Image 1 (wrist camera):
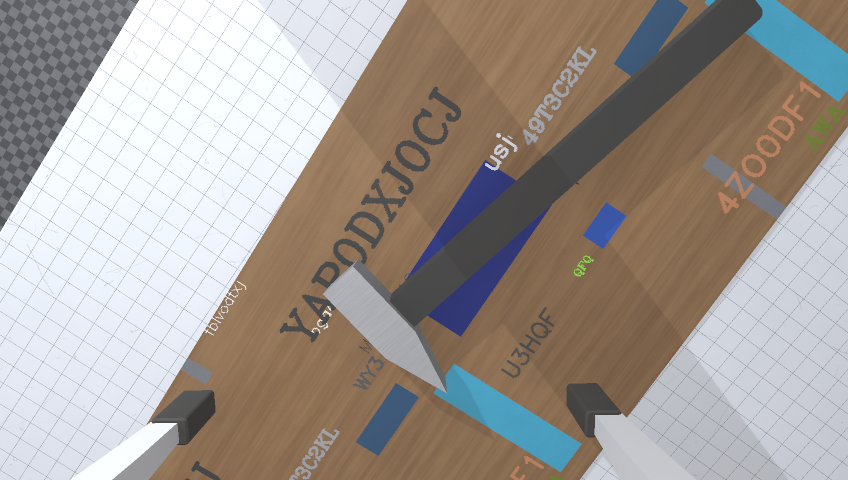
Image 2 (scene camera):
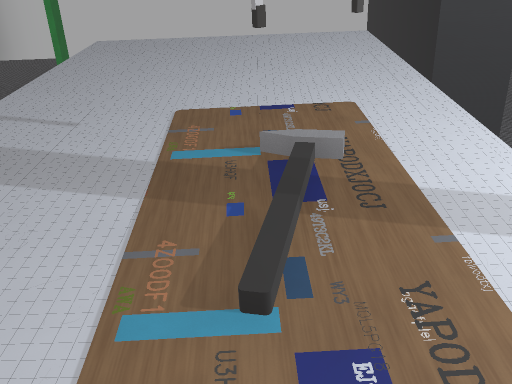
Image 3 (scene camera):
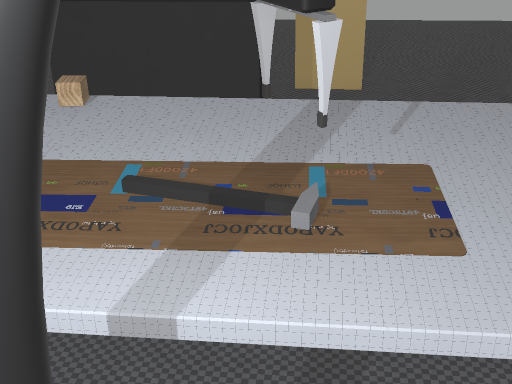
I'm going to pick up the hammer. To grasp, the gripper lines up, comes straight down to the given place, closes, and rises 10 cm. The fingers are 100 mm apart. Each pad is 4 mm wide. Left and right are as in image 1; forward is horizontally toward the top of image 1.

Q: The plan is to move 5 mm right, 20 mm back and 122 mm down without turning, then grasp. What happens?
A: It's held firmly, and lifts cleanly.

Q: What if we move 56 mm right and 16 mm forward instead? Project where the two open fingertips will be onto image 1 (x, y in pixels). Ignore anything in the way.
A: [413, 348] and [768, 342]

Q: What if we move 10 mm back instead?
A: [217, 433] and [564, 427]
